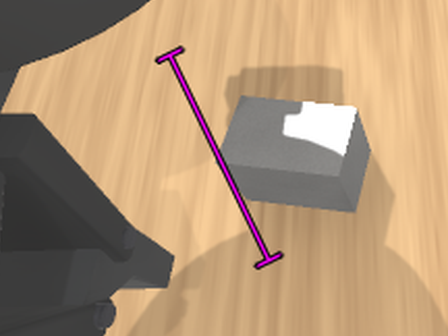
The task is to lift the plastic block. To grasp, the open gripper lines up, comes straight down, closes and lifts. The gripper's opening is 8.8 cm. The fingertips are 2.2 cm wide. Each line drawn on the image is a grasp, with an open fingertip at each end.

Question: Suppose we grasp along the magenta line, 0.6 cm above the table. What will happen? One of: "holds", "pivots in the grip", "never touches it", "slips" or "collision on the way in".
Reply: slips
